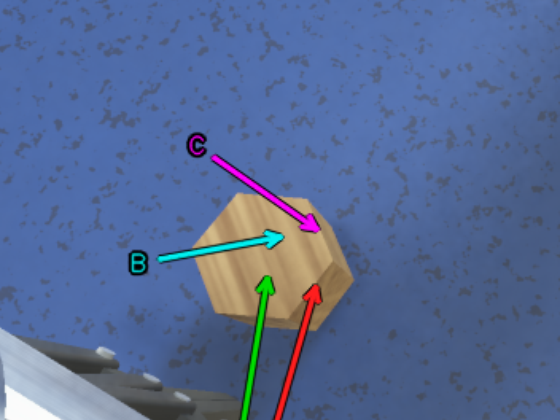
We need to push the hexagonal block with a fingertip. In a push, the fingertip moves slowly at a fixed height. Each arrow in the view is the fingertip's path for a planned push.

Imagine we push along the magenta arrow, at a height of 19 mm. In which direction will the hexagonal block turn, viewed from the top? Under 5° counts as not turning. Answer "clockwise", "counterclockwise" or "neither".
clockwise
